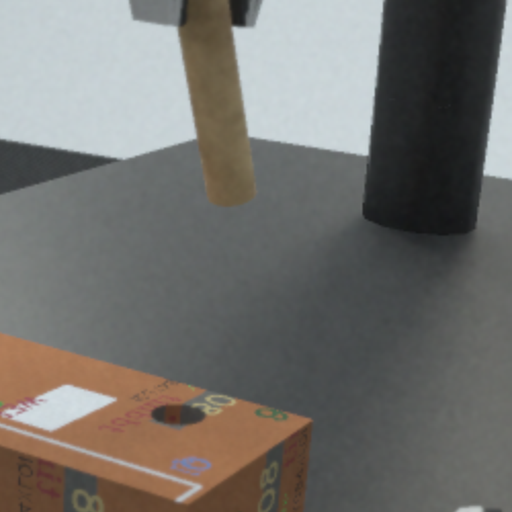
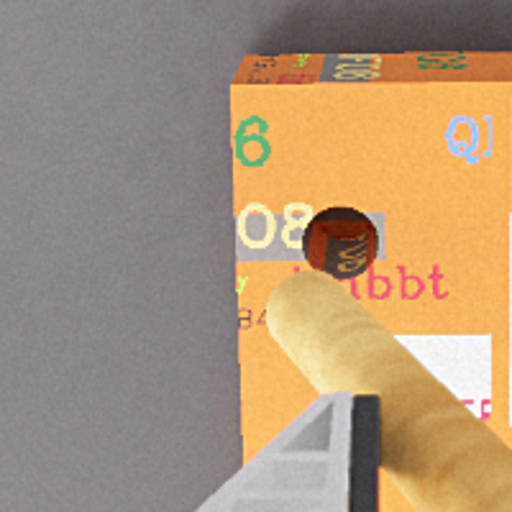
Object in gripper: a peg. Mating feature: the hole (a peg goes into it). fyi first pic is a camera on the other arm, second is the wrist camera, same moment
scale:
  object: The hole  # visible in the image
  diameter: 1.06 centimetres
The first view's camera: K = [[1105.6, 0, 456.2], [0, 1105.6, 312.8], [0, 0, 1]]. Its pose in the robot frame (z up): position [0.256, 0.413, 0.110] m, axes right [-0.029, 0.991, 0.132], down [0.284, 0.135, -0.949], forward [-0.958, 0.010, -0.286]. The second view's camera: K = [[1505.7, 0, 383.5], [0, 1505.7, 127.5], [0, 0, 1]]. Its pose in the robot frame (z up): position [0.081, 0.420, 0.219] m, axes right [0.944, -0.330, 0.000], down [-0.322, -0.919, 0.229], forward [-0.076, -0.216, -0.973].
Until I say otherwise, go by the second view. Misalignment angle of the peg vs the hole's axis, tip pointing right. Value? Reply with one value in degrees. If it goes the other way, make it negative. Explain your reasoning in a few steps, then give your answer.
Tip at (306, 310)
30 mm back along its center line: (413, 426)
If it were straight, that would be at (289, 430)
The difference has a component of 123.9 px right
At about 11.4 px/mm, that's 123.9 / 11.4 = 10.9 mm
Its tail end leans asin(10.9 / 30) = 21° that way, so its tip points left
Final answer: -21

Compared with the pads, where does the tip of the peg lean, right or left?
Left

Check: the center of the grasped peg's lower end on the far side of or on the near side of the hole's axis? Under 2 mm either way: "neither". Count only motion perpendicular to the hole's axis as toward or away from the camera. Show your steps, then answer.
The second view: tip at (306, 310), hole at (340, 243)
The first view: tip at (232, 194), hole at (178, 414)
Let g be the gap along the axis, d the offset away from the second view's camera, and s the offset to the right in the second view
s ≈ -3.1 mm
In the second view it looks 7.4 mm out along the axis: 0.3 g + 0.95 d + 0.02 s = 7.4
In the first view it looks 41.0 mm out along the axis: 0.92 g + 0.25 d - 0.3 s = 41.0
Solving: g = 45.3 mm, d = -6.5 mm
Final answer: Near side
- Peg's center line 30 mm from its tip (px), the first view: (206, 39)
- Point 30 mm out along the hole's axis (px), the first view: (188, 268)
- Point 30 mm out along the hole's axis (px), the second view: (333, 320)
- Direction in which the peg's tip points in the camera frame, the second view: [-0.36, -0.23, 0.90]
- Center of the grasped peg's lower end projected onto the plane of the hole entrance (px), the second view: (323, 194)
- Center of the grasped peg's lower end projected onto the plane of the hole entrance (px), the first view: (215, 419)

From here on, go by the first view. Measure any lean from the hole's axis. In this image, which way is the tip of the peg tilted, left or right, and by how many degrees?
Right, 12 degrees
